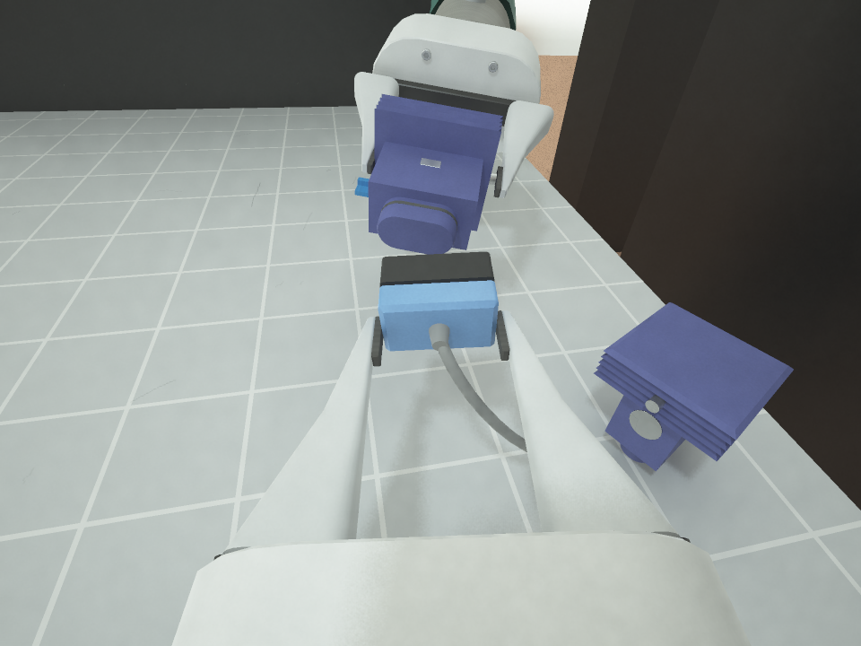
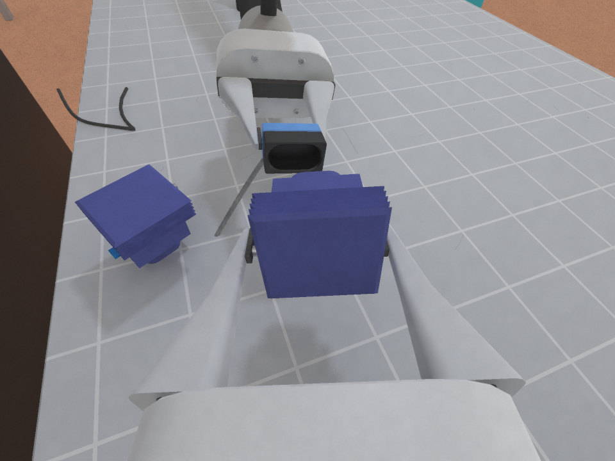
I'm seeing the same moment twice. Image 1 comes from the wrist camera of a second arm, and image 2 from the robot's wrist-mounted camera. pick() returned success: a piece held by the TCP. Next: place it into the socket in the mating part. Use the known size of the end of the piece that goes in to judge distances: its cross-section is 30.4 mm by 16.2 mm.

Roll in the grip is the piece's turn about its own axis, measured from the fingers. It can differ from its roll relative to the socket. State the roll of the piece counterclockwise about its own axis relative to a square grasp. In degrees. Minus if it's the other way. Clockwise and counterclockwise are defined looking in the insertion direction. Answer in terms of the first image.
0

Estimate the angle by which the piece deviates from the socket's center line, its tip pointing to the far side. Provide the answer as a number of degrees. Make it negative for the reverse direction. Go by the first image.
3

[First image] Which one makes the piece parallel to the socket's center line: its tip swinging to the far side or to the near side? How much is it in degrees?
3° to the near side

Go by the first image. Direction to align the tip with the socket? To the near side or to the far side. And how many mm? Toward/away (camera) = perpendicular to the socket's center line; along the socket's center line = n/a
0.6 mm to the near side

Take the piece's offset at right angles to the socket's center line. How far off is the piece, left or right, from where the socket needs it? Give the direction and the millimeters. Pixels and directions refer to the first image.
7.4 mm left

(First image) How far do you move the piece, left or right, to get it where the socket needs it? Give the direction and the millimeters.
7.4 mm right

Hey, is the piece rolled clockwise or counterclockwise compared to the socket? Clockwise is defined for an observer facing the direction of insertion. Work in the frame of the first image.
counterclockwise

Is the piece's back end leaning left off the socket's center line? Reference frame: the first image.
no

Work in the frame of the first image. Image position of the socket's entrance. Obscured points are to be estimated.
[436, 277]

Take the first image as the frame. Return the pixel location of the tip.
[415, 236]

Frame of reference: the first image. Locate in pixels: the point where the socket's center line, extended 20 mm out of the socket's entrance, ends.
[435, 241]

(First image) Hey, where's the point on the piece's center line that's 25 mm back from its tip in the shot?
[425, 197]

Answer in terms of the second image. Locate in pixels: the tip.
[316, 183]

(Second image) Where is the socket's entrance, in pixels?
[295, 158]

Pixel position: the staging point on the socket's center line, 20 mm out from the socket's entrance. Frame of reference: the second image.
[301, 179]

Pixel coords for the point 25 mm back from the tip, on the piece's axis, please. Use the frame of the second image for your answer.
[318, 213]

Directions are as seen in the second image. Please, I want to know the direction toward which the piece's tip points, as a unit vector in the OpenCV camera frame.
[-0.02, -0.68, 0.74]

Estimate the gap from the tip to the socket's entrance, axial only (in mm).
23.9

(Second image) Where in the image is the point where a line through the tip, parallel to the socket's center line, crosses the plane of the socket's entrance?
[307, 159]

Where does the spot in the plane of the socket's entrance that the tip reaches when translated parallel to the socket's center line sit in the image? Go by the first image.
[415, 279]

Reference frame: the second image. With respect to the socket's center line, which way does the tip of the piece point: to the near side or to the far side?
far side

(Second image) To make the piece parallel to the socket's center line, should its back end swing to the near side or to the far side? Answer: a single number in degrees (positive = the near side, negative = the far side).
-6

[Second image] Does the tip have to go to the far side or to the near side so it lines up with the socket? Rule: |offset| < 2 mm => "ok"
near side
